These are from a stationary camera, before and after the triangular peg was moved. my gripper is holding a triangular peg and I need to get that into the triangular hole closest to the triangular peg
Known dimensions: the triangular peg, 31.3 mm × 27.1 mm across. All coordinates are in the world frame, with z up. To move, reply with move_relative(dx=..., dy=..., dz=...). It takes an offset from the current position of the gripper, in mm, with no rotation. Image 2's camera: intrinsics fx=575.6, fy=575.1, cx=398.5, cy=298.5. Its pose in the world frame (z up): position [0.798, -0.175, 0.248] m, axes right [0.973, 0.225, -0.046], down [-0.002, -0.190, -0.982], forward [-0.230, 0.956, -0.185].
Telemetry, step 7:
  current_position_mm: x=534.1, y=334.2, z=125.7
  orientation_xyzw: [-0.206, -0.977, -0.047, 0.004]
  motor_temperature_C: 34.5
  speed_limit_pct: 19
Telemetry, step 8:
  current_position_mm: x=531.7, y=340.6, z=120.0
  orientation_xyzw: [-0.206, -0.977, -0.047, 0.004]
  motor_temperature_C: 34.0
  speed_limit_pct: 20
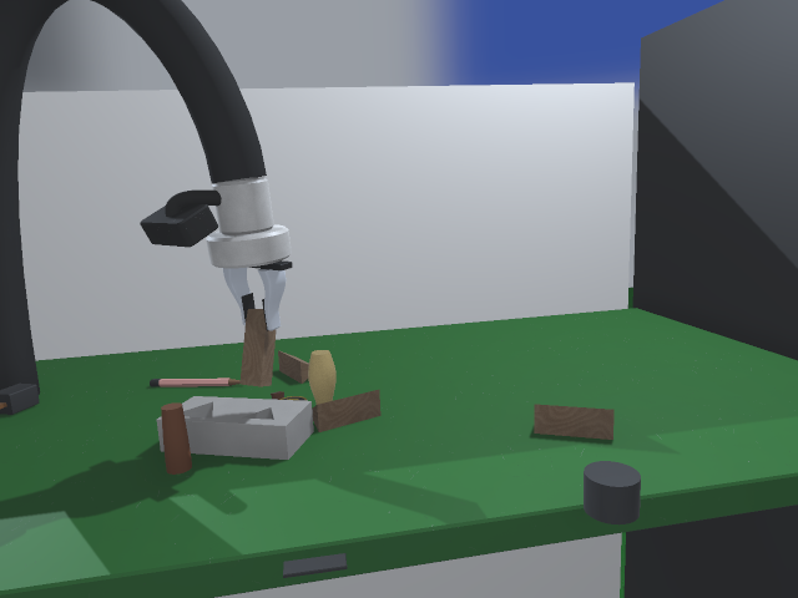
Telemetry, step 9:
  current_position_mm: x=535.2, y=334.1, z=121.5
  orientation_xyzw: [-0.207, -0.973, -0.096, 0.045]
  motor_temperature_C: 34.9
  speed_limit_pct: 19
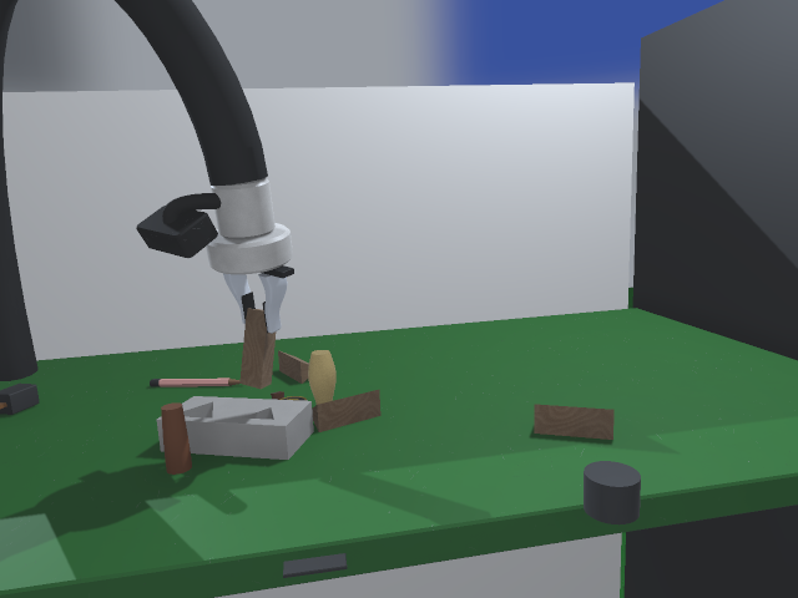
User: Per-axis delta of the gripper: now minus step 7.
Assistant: x=1.1, y=-0.1, z=-4.2
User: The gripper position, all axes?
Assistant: x=535.2, y=334.1, z=121.5
